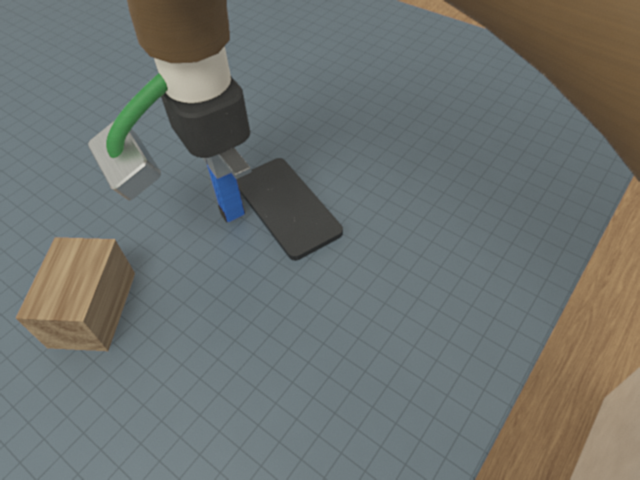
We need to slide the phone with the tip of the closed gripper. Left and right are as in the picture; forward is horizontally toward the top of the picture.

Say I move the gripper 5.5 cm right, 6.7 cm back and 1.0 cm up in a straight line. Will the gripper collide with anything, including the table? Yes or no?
No
